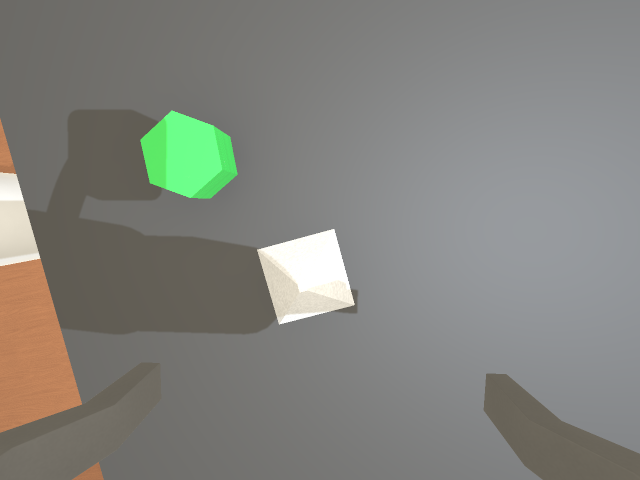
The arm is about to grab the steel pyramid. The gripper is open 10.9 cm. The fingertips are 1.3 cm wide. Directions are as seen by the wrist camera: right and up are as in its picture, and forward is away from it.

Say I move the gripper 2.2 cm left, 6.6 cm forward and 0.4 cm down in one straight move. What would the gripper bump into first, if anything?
Nothing

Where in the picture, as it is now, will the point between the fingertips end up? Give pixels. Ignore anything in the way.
[278, 340]

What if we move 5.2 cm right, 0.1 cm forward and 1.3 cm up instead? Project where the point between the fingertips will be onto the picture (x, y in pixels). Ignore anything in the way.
[472, 346]

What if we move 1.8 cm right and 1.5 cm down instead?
[373, 431]

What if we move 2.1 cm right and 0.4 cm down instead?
[381, 400]

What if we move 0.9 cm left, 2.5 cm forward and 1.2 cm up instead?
[299, 331]

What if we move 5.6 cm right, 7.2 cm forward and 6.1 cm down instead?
[422, 442]

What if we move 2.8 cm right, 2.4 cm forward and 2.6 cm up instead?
[390, 297]
